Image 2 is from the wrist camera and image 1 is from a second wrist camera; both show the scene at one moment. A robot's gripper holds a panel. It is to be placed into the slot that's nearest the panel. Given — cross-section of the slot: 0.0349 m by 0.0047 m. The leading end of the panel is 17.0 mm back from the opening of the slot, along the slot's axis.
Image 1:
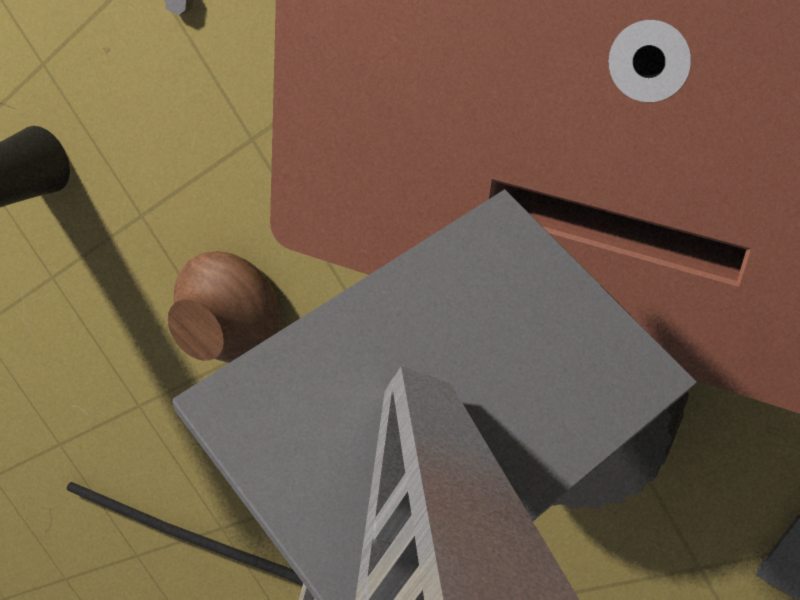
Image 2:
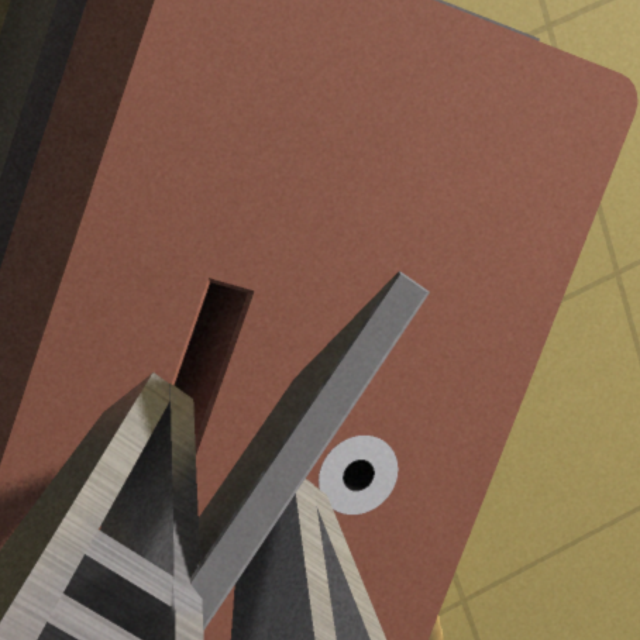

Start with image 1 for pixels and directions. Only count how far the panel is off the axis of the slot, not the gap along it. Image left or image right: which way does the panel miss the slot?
Image right

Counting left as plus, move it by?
2.5 mm

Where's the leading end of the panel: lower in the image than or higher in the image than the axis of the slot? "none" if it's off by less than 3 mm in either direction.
none

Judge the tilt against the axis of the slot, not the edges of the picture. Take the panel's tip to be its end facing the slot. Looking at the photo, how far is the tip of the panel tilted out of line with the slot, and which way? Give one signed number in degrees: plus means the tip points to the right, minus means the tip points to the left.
25°

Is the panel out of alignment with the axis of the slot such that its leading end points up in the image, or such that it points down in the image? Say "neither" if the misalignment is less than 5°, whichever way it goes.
up

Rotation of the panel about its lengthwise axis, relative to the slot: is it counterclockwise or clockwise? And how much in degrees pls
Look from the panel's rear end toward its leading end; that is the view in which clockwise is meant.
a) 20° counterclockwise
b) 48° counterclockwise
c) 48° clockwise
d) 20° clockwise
d

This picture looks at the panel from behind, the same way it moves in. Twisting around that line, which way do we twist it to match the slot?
Counterclockwise.

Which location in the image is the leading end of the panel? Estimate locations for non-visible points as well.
[594, 285]

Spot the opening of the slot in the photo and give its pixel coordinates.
[610, 230]

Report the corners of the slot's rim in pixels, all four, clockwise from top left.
[494, 183], [746, 250], [736, 282], [489, 213]

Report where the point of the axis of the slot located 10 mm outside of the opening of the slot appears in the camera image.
[590, 258]

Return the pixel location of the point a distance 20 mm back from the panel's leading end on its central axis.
[472, 374]

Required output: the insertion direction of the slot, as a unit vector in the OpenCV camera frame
[0.44, -0.41, 0.80]

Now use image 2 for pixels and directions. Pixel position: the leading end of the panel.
[214, 516]

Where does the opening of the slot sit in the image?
[179, 432]

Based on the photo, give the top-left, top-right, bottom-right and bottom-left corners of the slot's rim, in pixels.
[211, 283], [249, 293], [149, 575], [111, 568]

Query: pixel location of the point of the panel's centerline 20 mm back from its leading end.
[236, 504]

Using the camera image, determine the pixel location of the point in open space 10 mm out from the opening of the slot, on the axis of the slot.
[203, 467]

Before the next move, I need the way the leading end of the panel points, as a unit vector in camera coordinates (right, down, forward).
[-0.11, 0.24, 0.97]

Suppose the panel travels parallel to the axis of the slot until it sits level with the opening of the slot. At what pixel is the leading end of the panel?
[172, 453]

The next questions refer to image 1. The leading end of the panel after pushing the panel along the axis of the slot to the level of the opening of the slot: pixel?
[629, 235]
